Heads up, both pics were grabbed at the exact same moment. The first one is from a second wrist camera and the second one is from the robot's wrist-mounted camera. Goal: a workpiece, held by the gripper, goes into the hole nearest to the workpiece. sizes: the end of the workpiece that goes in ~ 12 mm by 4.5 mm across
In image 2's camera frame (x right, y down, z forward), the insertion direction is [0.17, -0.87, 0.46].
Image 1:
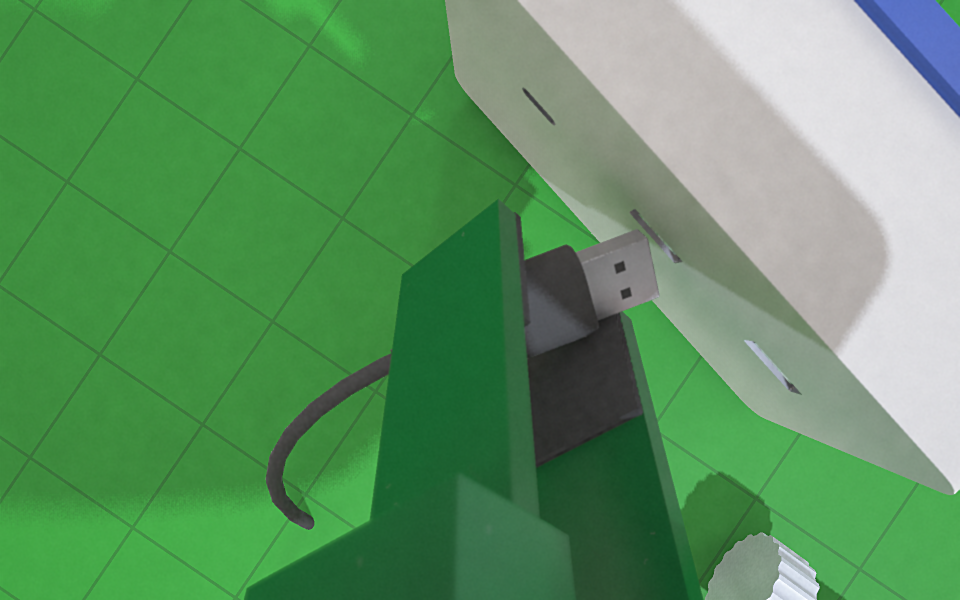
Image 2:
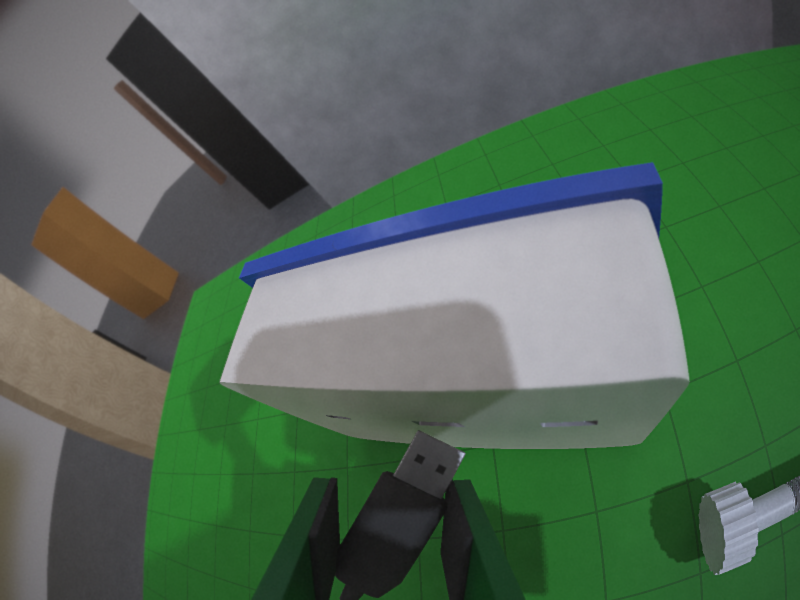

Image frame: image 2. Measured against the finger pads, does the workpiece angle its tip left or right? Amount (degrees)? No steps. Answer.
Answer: 27 degrees right
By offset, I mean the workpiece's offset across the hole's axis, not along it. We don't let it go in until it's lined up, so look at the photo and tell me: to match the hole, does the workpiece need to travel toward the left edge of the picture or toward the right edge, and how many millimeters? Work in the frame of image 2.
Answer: Toward the left edge, 1.4 mm
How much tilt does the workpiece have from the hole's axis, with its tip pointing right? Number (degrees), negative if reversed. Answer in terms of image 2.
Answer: 19
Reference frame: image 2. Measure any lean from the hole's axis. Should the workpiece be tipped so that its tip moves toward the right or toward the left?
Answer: Its tip should move toward the left.
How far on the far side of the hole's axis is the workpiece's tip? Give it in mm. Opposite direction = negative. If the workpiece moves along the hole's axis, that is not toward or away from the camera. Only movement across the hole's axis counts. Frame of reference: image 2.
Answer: -2.9
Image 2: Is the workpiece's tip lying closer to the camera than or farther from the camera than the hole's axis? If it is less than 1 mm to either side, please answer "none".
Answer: Closer
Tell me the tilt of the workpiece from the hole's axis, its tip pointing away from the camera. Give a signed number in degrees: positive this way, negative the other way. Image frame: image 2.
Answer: -8
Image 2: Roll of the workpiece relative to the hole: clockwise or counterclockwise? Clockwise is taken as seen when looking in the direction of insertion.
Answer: Clockwise
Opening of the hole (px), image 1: (655, 236)
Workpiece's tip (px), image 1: (649, 263)
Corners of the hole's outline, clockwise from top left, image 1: (628, 212), (635, 208), (683, 261), (674, 263)
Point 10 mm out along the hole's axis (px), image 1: (612, 274)
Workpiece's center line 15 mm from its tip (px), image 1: (567, 294)
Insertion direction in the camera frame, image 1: [0.75, -0.67, 0.00]
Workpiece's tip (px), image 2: (441, 441)
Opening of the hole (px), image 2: (437, 424)
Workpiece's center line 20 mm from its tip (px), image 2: (399, 516)
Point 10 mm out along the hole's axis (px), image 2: (431, 465)
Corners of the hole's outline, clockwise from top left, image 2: (410, 421), (458, 422), (465, 427), (419, 425)
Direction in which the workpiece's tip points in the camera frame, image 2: [0.47, -0.85, 0.25]
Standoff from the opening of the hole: 4.4 mm
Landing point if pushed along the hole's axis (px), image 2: (444, 422)
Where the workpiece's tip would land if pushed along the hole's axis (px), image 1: (668, 246)
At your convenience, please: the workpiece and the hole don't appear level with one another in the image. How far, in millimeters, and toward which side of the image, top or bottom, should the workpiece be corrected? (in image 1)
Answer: Toward the top, 2.7 mm
